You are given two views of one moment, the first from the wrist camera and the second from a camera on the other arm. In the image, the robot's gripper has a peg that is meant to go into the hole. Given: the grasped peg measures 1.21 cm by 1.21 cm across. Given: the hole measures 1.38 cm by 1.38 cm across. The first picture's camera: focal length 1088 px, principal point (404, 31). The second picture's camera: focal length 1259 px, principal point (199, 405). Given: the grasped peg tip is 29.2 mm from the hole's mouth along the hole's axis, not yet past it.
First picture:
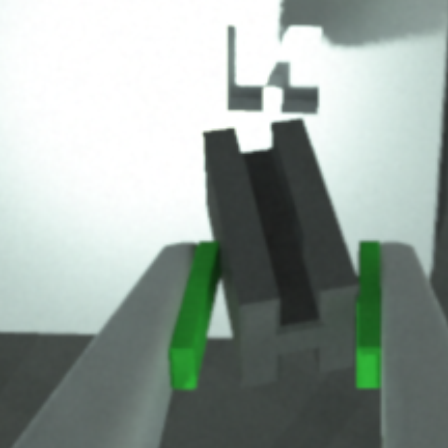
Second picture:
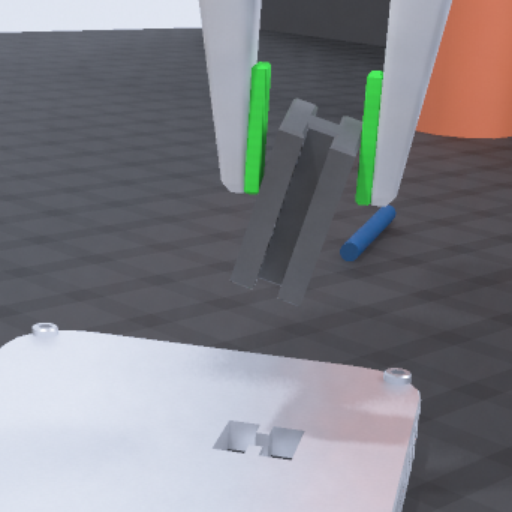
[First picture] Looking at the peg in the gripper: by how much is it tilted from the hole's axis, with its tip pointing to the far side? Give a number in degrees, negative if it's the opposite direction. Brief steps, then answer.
Tip at (253, 159)
20 mm back along its center line: (285, 279)
If it were straight, that would be at (233, 244)
The difference has a component of 31.0 px to the far side
At about 8.31 px/mm, that's 31.0 / 8.31 = 3.7 mm
Its tail end leans asin(3.7 / 20) = 11° that way, so its tip points to the near side
Final answer: -11
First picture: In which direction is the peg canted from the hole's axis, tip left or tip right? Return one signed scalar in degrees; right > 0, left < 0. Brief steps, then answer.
Tip at (253, 159)
20 mm back along its center line: (285, 279)
If it were straight, that would be at (233, 244)
The difference has a component of 58.6 px right
At about 9.51 px/mm, that's 58.6 / 9.51 = 6.2 mm
Its tail end leans asin(6.2 / 20) = 18° that way, so its tip points left
Final answer: -18
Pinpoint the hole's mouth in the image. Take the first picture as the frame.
(272, 70)
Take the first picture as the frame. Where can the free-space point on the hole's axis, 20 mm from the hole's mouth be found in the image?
(259, 126)
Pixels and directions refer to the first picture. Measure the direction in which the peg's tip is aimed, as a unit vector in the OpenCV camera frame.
[-0.28, -0.55, 0.79]
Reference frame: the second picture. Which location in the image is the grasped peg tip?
(271, 277)
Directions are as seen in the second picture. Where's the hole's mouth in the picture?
(259, 439)
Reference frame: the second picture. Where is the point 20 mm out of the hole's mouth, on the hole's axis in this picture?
(267, 329)
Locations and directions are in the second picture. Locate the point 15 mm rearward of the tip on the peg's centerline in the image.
(298, 200)
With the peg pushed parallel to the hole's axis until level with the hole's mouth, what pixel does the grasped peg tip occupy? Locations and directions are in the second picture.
(259, 440)
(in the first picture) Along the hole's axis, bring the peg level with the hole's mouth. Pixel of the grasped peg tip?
(273, 72)
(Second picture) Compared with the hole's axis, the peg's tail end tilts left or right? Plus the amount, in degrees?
13° right
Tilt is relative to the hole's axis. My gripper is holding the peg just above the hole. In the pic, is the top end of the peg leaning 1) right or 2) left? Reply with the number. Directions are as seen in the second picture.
1
